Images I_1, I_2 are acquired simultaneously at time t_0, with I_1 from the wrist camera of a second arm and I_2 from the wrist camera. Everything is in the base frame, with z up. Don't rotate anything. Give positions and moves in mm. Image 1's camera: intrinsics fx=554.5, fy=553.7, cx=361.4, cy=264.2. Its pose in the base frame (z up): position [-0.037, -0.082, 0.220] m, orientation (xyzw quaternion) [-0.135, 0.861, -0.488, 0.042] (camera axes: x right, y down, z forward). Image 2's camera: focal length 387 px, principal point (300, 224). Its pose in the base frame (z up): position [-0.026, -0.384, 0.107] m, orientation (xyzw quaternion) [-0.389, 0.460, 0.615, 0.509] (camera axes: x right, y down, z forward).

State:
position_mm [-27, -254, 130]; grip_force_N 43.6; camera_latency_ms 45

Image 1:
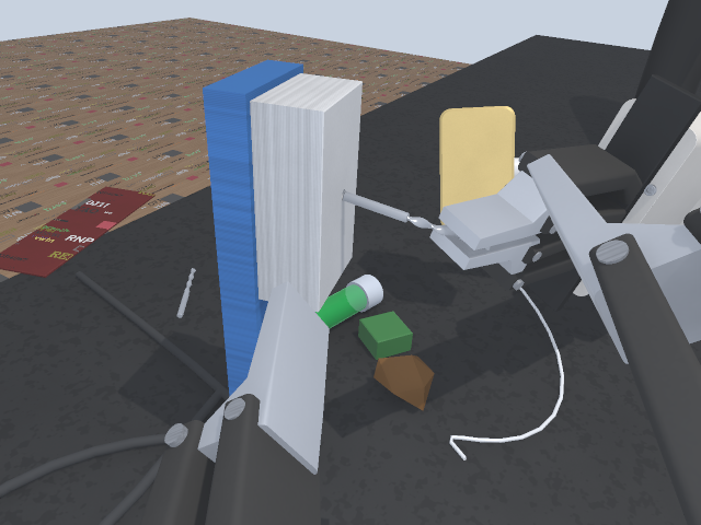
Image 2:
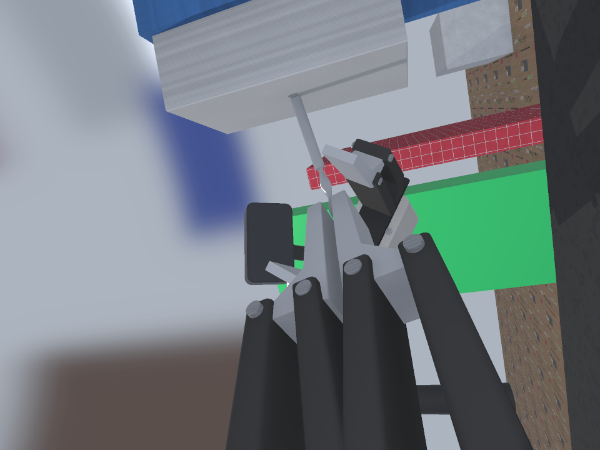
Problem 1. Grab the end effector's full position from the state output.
[-27, -254, 130]
